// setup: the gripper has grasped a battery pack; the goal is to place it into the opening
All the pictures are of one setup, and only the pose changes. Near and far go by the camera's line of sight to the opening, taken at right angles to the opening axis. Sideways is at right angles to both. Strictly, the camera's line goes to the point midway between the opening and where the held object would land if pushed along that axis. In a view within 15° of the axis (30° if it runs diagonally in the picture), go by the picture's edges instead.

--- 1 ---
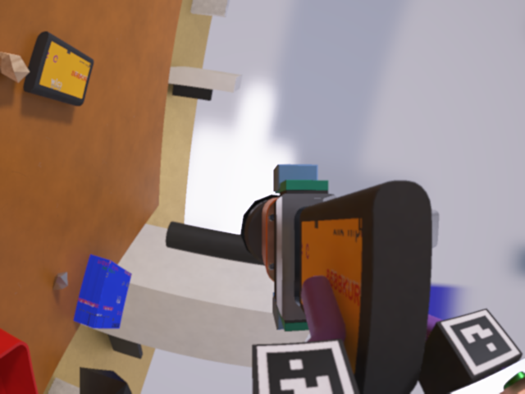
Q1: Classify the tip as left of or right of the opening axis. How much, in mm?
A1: 0.0 mm

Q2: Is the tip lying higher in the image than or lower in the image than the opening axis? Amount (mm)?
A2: 0.0 mm

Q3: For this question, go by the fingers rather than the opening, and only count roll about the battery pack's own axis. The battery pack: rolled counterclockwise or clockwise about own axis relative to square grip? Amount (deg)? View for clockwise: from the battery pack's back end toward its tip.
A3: 0°

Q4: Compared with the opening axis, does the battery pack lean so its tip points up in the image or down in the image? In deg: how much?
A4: 0°

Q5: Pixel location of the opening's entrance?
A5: [310, 258]

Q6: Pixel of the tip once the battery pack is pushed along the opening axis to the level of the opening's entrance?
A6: [310, 258]

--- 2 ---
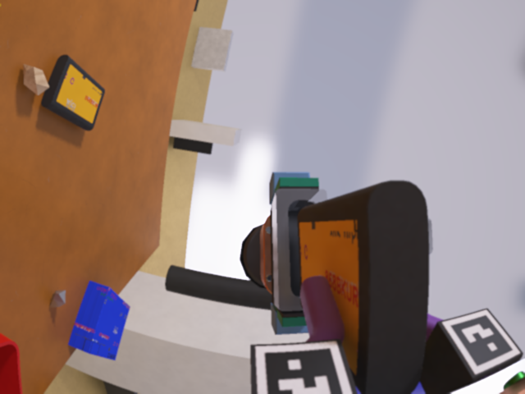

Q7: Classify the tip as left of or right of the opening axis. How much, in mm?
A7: Right, 1.4 mm

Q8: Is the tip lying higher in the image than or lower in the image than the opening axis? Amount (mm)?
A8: Lower, 7.3 mm

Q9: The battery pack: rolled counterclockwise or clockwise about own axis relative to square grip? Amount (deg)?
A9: Counterclockwise, 2°

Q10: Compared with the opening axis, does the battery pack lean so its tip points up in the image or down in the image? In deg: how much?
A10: Up, 11°

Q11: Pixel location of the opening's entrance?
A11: [304, 248]

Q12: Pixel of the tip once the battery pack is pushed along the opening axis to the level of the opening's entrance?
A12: [307, 263]

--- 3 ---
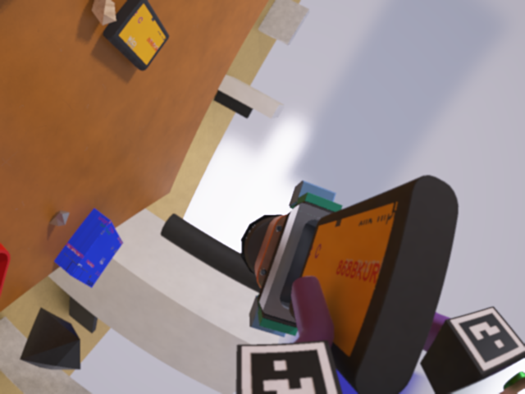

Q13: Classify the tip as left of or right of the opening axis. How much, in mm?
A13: 0.0 mm

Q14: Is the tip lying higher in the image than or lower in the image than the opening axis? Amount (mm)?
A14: Lower, 0.2 mm

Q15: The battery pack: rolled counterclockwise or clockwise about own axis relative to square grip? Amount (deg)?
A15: Clockwise, 20°

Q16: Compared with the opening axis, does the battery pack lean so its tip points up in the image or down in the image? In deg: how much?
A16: 0°

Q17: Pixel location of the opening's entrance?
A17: [305, 265]

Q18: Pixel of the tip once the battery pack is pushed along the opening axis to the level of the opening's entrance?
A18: [305, 265]

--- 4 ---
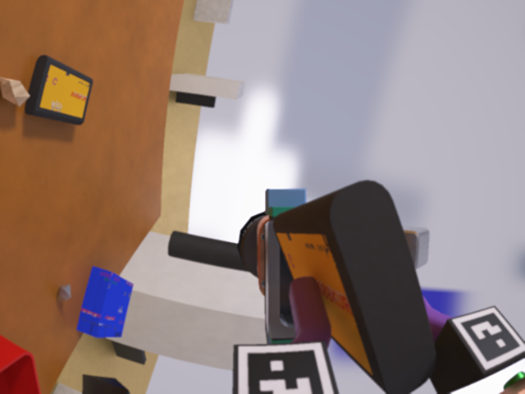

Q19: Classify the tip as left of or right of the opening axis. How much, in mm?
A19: Right, 1.0 mm

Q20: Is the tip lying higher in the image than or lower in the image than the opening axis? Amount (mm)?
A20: Higher, 10.8 mm

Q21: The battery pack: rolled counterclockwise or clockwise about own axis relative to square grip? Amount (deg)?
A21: Counterclockwise, 21°

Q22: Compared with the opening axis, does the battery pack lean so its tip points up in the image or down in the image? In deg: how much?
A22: 0°

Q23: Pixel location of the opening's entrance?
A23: [294, 281]

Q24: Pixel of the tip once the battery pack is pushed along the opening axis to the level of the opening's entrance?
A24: [296, 259]

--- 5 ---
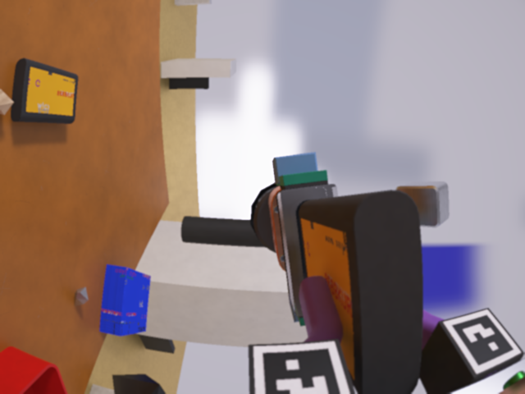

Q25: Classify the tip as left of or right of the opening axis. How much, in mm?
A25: Left, 0.1 mm

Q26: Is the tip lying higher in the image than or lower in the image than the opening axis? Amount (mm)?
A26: Higher, 0.3 mm

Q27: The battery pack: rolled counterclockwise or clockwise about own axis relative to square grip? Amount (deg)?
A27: Counterclockwise, 7°

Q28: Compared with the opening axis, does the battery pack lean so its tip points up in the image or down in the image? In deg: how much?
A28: 0°

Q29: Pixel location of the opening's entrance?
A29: [316, 252]

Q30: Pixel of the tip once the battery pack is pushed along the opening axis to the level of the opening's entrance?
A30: [316, 251]

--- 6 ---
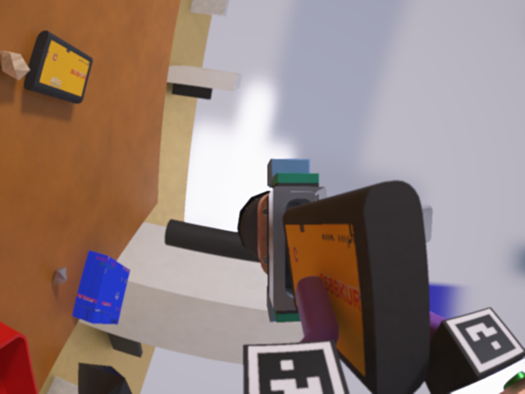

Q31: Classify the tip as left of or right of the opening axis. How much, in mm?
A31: Left, 1.1 mm

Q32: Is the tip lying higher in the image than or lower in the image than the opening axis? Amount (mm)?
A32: Lower, 3.8 mm

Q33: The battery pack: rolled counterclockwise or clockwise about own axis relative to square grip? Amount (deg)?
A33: Counterclockwise, 8°

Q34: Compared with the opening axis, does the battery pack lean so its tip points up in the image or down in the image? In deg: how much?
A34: 0°

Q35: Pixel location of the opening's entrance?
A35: [300, 249]

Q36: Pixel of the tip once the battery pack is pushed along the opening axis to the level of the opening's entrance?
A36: [298, 257]

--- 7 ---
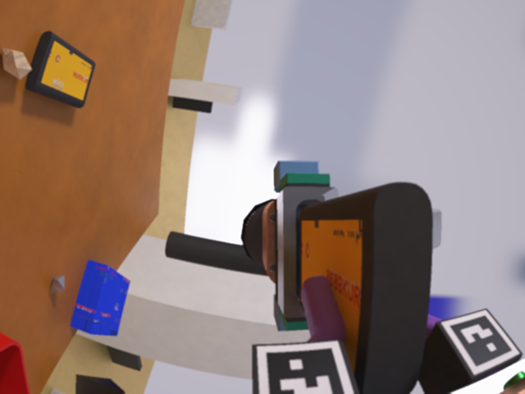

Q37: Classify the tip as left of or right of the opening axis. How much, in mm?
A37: Left, 0.1 mm

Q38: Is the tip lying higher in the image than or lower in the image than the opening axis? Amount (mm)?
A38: Lower, 2.7 mm

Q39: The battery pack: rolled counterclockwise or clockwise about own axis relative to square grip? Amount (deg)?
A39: 0°

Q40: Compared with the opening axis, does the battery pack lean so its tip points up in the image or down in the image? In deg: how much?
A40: Up, 3°

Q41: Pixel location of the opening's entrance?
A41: [312, 252]

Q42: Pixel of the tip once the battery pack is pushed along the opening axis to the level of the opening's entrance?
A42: [312, 258]

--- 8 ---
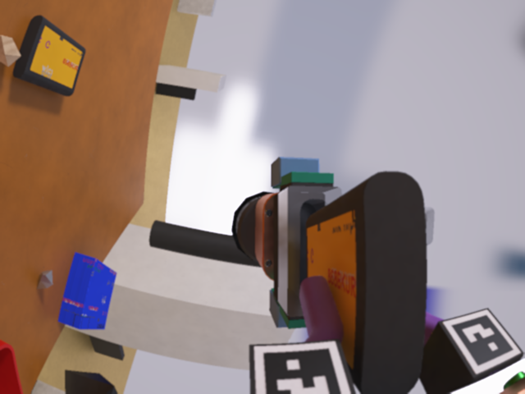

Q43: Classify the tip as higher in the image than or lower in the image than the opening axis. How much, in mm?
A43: Lower, 5.5 mm

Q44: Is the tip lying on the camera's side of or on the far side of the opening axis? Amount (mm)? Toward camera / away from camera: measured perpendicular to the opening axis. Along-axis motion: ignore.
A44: Far side, 2.6 mm

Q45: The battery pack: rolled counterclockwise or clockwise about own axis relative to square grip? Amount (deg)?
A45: 0°

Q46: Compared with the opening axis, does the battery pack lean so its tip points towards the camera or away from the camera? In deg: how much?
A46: Away, 8°

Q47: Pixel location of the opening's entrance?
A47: [315, 252]

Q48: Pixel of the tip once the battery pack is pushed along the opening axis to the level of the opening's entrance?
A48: [316, 265]
